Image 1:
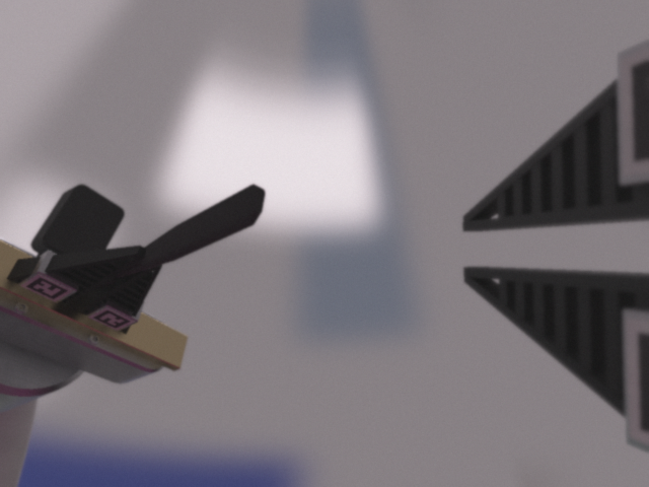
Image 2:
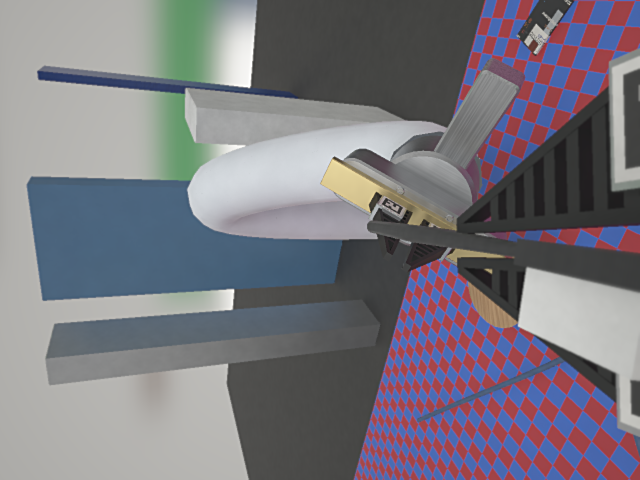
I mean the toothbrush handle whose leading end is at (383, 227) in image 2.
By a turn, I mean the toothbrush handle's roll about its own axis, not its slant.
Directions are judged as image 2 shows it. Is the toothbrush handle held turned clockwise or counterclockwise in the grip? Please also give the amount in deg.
clockwise, 7°

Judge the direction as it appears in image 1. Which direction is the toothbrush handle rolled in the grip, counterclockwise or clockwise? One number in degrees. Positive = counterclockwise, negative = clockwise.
7

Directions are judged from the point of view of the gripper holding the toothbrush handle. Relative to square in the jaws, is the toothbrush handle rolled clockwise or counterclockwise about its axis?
clockwise
